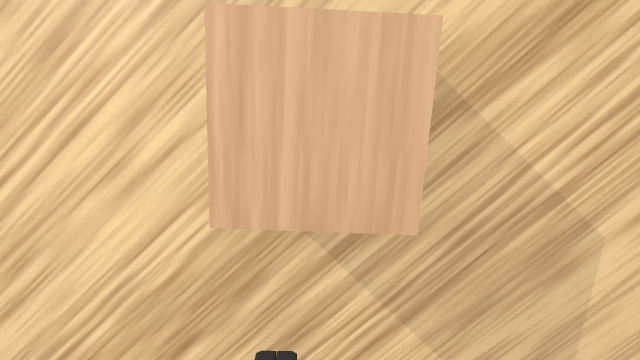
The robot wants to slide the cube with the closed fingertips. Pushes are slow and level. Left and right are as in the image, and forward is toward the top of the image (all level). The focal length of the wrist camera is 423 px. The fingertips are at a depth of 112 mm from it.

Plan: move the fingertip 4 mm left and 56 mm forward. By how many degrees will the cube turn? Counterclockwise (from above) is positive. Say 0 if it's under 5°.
-14
